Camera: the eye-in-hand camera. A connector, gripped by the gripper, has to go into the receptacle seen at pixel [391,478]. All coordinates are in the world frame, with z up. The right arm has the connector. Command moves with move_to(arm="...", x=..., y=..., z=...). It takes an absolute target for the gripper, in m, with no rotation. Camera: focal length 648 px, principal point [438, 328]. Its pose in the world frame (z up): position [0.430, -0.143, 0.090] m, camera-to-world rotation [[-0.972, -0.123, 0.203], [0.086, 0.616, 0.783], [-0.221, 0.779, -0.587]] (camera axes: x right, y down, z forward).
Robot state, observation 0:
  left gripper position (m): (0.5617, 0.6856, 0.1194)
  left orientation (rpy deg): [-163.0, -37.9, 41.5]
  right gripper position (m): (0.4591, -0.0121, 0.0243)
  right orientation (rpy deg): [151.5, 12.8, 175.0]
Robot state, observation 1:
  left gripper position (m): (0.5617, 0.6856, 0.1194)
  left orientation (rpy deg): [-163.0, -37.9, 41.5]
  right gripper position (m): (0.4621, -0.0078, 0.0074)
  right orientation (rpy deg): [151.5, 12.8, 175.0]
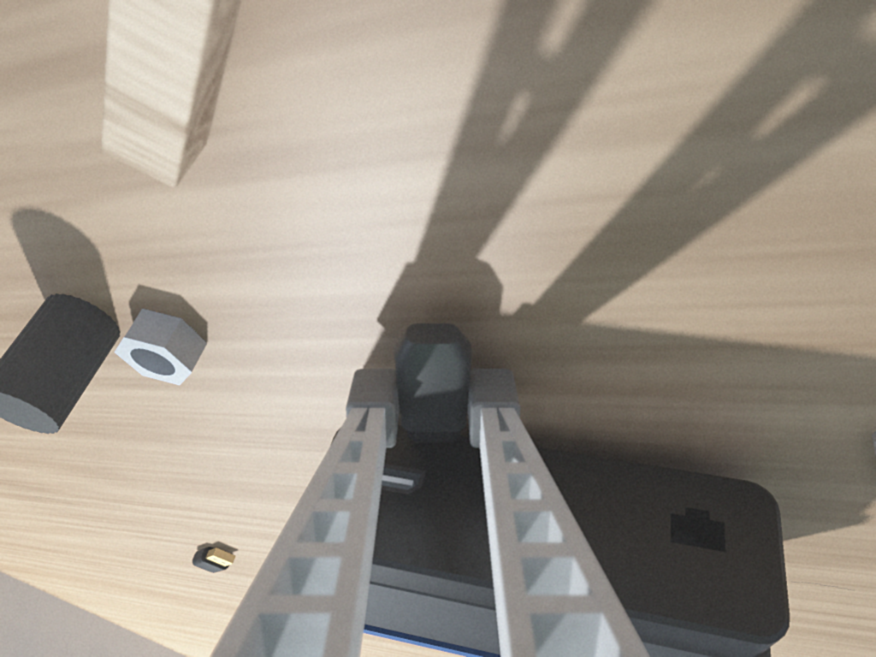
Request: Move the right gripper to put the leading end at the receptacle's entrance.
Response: move_to(arm="right", x=0.4705, y=-0.0061, z=0.0206)

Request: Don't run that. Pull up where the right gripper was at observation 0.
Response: (0.4591, -0.0121, 0.0243)

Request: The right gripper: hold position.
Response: move_to(arm="right", x=0.4621, y=-0.0078, z=0.0074)

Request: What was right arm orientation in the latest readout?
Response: [151.5, 12.8, 175.0]
